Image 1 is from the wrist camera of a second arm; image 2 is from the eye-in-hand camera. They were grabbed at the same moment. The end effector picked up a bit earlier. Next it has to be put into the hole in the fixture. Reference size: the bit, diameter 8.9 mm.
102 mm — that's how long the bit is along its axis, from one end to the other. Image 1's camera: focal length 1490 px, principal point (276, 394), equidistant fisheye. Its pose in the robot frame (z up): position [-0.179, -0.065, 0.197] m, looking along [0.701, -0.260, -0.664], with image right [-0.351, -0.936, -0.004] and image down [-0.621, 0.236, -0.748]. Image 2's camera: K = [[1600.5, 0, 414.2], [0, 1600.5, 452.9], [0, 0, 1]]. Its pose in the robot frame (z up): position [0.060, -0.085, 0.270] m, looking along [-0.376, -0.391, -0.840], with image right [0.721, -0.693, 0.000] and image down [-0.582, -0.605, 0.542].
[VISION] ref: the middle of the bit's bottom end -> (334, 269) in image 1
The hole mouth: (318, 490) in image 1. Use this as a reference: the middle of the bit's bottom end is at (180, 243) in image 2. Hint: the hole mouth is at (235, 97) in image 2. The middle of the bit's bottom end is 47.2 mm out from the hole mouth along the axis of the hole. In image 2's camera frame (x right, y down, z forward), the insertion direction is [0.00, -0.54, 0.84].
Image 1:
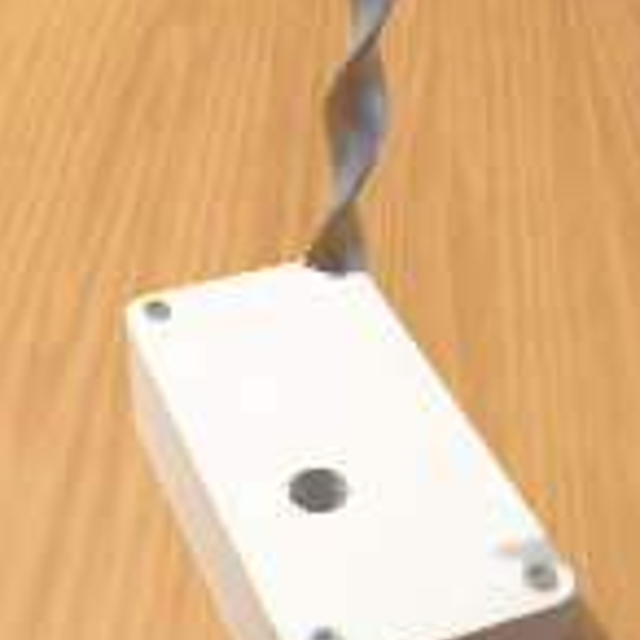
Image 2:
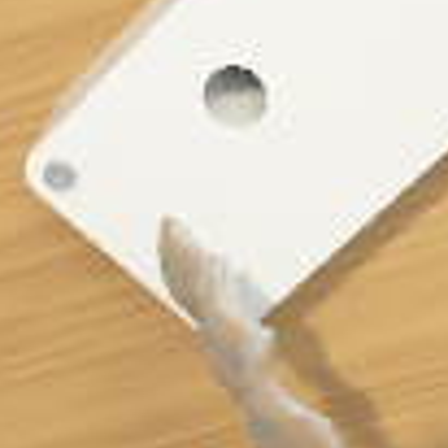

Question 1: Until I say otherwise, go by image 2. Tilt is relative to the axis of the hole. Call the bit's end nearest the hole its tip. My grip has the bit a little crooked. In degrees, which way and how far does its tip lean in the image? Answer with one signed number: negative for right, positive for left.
19°

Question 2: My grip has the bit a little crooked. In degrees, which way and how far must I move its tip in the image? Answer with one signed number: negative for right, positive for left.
-19°

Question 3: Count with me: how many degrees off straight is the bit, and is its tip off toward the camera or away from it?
8 degrees, away from the camera.

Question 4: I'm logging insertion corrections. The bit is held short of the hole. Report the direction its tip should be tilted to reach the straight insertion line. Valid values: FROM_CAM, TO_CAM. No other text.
TO_CAM

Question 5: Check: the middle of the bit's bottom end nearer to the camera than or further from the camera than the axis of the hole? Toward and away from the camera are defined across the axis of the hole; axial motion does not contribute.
Further

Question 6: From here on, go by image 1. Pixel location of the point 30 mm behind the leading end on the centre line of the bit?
(362, 55)

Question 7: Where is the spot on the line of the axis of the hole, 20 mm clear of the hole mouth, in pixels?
(320, 397)

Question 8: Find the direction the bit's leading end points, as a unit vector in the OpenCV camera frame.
[-0.11, 0.92, 0.38]

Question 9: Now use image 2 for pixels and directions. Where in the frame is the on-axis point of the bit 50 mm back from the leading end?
(283, 419)

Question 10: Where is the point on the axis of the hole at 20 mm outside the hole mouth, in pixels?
(222, 145)

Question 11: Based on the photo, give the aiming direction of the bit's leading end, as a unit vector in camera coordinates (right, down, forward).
[-0.34, -0.49, 0.80]

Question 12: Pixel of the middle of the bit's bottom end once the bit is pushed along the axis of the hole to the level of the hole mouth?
(216, 115)

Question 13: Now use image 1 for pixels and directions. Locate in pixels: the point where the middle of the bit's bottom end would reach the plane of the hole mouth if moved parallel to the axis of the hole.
(328, 508)
